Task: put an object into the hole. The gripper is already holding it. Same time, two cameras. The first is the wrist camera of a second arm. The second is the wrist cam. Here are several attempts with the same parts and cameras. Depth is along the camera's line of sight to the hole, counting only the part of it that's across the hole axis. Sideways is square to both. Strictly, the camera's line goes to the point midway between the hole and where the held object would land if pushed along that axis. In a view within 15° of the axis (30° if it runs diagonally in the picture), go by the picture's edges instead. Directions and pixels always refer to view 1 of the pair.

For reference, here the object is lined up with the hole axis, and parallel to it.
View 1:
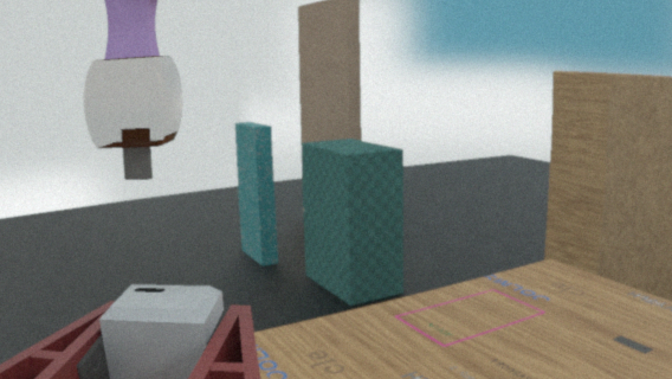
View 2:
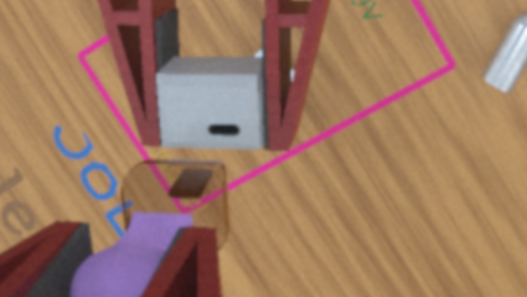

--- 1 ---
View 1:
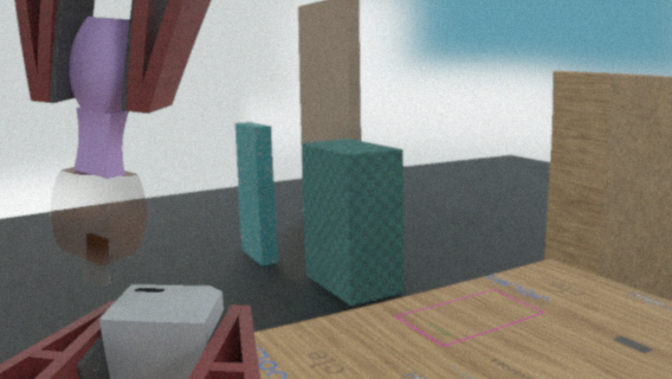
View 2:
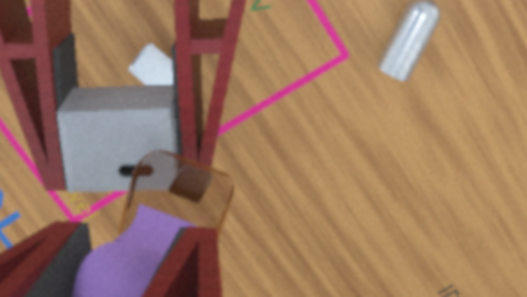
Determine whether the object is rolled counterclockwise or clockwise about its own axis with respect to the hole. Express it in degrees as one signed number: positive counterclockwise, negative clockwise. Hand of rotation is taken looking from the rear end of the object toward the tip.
-20
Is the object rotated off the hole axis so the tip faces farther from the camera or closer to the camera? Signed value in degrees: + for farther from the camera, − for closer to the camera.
5
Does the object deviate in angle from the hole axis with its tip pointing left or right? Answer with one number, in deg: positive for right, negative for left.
-7
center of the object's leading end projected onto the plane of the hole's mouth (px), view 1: (98, 288)

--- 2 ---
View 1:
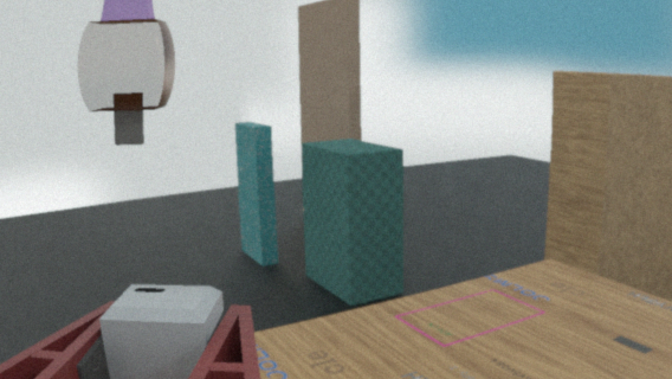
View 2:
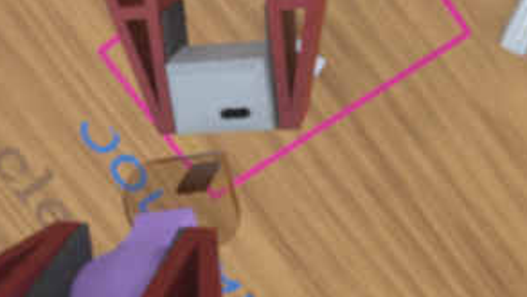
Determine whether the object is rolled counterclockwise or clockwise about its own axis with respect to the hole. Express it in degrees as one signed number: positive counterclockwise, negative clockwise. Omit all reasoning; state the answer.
6
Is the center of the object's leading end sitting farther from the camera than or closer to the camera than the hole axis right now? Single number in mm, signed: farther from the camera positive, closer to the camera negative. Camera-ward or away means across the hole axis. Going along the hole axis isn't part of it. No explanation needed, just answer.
-0.6
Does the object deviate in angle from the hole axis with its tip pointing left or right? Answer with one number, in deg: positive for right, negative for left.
-2
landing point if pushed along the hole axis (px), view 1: (143, 291)
